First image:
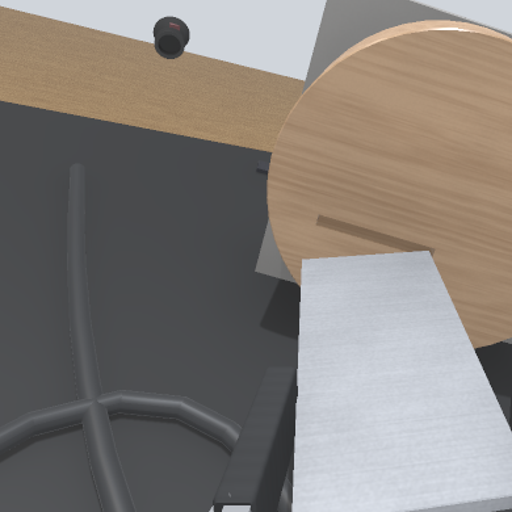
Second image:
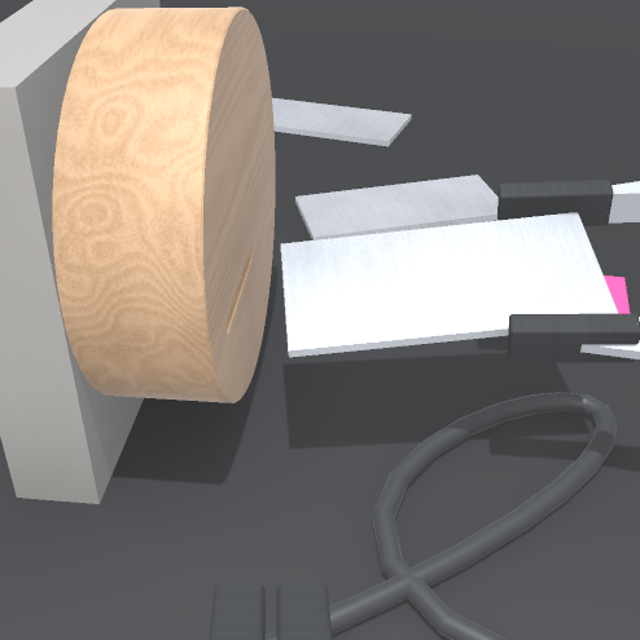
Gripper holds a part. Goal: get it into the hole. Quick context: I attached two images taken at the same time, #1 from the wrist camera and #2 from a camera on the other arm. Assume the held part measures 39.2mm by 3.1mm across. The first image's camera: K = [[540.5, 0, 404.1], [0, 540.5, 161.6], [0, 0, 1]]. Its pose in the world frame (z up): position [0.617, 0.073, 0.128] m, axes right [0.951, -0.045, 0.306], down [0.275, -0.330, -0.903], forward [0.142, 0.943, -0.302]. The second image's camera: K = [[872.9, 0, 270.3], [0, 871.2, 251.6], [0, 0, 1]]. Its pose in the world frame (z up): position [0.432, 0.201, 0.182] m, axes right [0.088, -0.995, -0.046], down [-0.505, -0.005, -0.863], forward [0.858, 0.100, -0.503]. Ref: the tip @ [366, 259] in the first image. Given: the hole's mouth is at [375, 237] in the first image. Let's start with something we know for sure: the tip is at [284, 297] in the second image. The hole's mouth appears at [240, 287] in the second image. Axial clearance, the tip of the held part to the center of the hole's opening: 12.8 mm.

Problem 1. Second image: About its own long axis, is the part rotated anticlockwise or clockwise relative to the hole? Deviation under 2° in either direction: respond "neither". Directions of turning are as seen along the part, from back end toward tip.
anticlockwise

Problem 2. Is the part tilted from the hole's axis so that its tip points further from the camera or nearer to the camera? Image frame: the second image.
nearer

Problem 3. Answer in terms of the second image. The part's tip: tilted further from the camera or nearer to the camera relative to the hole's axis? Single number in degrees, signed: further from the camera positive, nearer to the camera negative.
-5

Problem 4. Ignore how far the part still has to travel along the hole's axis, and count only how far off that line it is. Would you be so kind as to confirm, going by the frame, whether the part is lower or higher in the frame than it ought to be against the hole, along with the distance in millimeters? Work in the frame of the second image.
Lower, 2 mm

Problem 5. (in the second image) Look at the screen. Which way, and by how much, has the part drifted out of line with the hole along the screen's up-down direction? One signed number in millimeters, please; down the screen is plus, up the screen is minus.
+2 mm

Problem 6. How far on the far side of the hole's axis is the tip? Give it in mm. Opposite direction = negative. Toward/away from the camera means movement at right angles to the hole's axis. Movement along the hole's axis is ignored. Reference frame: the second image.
0

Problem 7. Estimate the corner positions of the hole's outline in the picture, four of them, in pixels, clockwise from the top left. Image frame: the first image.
[318, 214], [435, 248], [431, 259], [315, 225]

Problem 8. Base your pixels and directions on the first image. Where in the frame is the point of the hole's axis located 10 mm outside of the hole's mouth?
[374, 251]

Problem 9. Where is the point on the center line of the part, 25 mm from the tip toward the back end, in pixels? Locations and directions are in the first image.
[375, 302]

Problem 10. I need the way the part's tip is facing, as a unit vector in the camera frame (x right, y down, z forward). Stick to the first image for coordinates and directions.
[-0.16, -0.29, 0.94]

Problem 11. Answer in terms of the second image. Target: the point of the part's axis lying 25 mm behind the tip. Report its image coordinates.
[372, 288]

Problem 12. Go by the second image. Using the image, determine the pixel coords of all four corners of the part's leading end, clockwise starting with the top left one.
[280, 243], [281, 250], [288, 357], [287, 350]

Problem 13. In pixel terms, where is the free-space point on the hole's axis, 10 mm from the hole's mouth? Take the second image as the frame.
[275, 289]

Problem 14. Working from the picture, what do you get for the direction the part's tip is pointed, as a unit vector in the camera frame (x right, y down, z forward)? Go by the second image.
[-0.99, 0.11, 0.05]

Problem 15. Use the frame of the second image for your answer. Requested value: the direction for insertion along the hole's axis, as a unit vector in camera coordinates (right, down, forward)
[-0.99, -0.03, 0.15]

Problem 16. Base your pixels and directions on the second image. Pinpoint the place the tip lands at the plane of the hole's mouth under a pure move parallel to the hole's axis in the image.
[239, 296]

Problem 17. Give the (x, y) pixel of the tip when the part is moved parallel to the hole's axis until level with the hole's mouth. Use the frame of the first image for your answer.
[369, 240]

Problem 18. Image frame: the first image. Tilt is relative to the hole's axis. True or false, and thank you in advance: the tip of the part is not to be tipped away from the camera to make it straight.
True

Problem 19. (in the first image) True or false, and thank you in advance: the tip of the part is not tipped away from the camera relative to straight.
False
